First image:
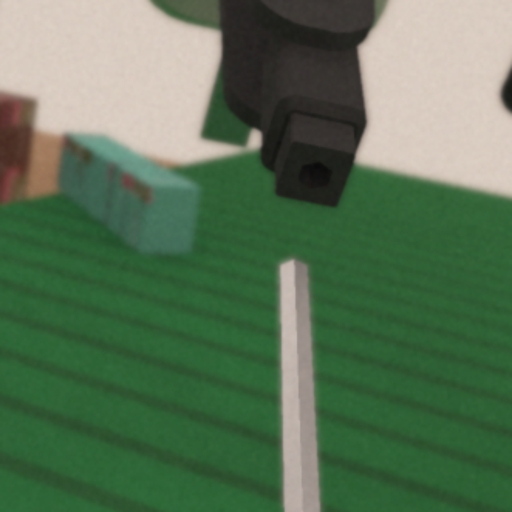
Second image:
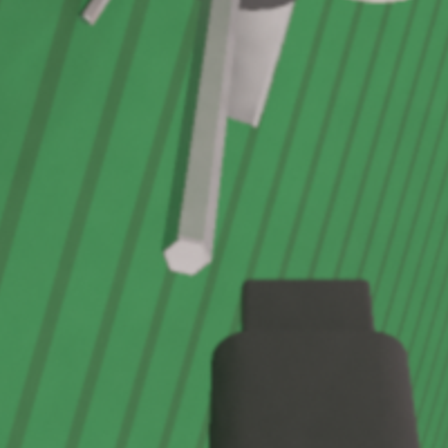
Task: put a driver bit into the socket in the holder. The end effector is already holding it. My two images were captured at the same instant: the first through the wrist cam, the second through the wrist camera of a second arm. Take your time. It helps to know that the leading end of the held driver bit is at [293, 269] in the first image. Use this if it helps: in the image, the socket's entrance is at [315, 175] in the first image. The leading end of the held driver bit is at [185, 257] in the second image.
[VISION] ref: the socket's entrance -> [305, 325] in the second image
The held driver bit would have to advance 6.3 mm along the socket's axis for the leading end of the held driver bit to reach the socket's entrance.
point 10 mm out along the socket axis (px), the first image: [318, 245]
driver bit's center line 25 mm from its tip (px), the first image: [301, 491]
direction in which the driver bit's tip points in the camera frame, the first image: [-0.01, -0.54, 0.84]
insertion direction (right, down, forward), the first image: [0.00, -0.58, 0.81]
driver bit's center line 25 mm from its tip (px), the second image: [214, 40]
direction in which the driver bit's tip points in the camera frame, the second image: [-0.05, 0.42, -0.91]
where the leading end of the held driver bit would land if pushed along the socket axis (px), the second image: [181, 331]
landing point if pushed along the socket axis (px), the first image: [292, 226]

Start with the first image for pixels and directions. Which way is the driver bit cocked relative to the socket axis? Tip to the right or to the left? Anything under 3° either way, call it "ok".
ok

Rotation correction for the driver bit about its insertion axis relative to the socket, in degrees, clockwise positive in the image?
+13.8

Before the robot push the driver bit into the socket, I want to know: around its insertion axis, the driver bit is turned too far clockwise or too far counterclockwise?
Too far counterclockwise

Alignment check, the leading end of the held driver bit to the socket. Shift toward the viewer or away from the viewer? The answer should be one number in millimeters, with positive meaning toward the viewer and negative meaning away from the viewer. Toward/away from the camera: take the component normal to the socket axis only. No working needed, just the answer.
6.4

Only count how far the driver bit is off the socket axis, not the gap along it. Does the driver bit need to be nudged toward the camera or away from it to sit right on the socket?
Toward it

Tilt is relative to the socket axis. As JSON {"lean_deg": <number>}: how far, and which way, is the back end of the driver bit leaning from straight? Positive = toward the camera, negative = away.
{"lean_deg": 2.6}

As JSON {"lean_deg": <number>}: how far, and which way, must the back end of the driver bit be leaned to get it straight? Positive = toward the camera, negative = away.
{"lean_deg": -2.6}
